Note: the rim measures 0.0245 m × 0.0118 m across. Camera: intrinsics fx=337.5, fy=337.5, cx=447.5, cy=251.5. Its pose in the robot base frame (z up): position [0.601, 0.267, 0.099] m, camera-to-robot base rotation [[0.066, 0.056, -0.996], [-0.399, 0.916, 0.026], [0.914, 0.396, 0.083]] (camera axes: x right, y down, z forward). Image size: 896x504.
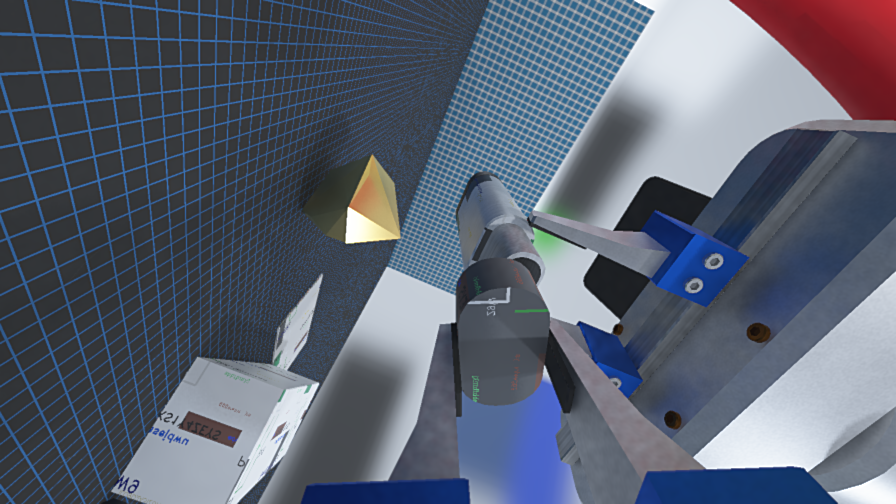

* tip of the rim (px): (511, 292)
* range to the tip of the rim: 9.3 cm
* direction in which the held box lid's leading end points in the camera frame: [-0.02, -0.43, 0.90]
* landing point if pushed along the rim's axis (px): (487, 289)
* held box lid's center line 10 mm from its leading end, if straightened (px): (500, 343)
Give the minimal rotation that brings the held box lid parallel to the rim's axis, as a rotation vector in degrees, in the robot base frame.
[0, 0, 0]
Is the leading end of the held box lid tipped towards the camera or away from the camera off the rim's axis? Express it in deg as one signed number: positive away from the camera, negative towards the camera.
0
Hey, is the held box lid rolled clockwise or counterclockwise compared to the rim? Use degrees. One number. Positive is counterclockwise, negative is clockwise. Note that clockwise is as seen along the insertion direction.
23
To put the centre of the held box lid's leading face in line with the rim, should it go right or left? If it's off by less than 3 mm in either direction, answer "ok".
right
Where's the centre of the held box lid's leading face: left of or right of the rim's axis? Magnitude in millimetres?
left, 5.9 mm
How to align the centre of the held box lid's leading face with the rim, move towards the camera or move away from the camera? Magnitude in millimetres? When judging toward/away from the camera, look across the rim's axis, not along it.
away, 2.9 mm
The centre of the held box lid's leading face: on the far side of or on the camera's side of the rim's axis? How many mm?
camera's side, 2.9 mm
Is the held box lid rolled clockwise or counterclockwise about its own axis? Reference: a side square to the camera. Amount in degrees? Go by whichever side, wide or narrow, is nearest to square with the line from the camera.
clockwise, 14°
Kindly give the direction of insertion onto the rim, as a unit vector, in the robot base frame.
[-0.93, -0.36, -0.12]
